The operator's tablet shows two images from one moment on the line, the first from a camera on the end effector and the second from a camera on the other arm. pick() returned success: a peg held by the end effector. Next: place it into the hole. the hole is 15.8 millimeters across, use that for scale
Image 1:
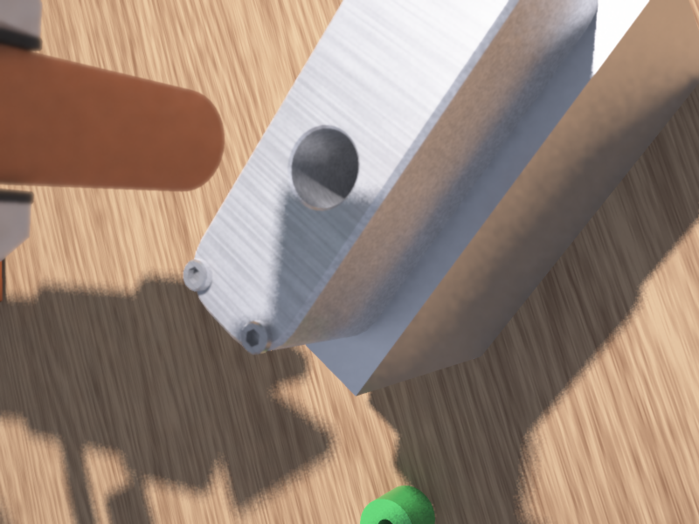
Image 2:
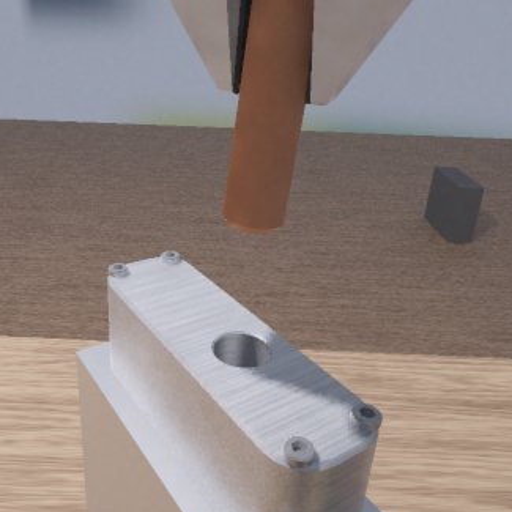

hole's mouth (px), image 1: (322, 167)
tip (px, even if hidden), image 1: (191, 141)
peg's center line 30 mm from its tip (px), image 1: (27, 119)
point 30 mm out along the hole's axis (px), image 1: (222, 146)
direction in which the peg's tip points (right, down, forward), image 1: [0.44, -0.06, 0.90]
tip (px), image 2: (251, 225)
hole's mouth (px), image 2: (241, 348)
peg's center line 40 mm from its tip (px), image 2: (278, 57)
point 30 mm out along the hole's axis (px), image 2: (249, 250)
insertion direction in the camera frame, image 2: [-0.03, 0.92, 0.40]
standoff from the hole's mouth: 37 mm
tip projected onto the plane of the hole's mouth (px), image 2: (242, 349)
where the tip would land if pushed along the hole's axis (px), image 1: (321, 168)

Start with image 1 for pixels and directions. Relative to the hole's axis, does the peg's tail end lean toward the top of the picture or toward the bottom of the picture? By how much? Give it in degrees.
down, 2°

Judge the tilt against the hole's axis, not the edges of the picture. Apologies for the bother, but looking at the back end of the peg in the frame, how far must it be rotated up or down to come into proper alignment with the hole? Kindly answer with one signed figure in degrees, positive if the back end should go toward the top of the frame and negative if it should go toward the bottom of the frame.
+2°

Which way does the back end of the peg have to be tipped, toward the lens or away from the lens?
Away from the lens

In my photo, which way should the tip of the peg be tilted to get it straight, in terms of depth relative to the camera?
Toward the camera
